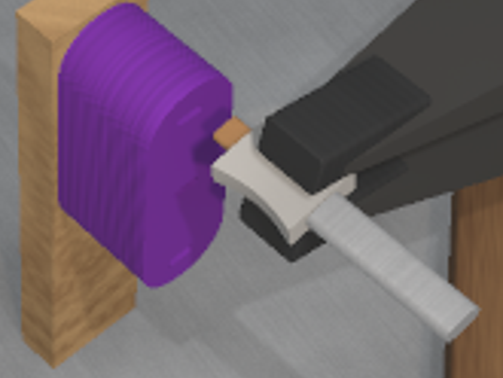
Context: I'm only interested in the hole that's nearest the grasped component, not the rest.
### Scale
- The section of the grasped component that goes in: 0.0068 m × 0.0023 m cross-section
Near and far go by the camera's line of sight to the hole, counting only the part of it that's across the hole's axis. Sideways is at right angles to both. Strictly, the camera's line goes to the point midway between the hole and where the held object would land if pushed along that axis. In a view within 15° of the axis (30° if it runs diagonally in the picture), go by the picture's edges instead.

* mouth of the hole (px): (189, 115)
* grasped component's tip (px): (224, 127)
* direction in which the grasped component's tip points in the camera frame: [-0.63, -0.53, 0.56]
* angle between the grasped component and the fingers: 90 degrees
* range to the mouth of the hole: 48.8 cm
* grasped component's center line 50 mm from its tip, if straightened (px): (411, 282)
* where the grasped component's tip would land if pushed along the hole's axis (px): (197, 105)
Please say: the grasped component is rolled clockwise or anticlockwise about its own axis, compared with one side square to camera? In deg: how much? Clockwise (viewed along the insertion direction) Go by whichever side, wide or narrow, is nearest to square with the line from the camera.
Can't tell exactly from this view: probably between 40 degrees clockwise and 2 degrees anticlockwise. A closer look or another angle would help.
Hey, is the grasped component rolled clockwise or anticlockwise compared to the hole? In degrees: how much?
Unclear from this view: probably between 21 degrees clockwise and 21 degrees anticlockwise. I'd look again from closer, or from another side.
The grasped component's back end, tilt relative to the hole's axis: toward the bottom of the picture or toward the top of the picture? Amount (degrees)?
0 degrees
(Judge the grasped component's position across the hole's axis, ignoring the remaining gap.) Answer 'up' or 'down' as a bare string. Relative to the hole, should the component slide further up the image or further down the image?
down
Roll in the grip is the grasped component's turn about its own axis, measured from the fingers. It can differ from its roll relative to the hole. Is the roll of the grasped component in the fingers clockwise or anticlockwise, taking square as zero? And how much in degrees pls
Unclear from this view: somewhere between 6 degrees clockwise and 36 degrees anticlockwise. A closer look or another angle would help.
